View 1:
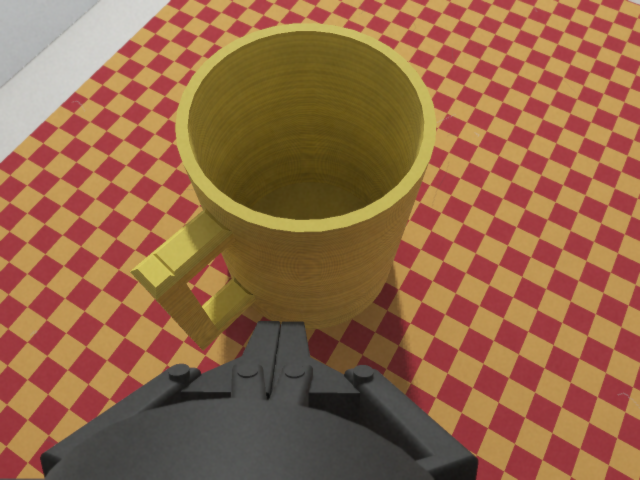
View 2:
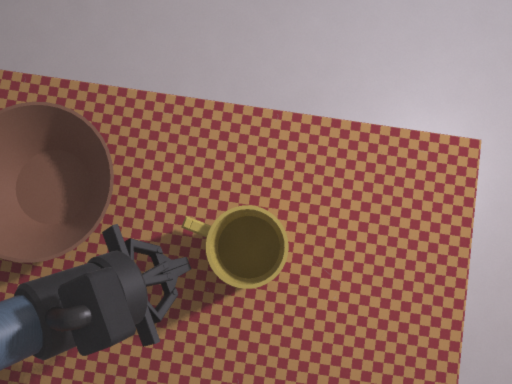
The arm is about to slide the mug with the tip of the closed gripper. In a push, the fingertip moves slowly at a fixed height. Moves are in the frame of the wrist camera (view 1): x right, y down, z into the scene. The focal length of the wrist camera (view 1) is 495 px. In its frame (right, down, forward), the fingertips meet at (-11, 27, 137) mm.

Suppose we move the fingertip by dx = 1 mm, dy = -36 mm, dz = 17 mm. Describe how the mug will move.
It slides along with almost no turn.
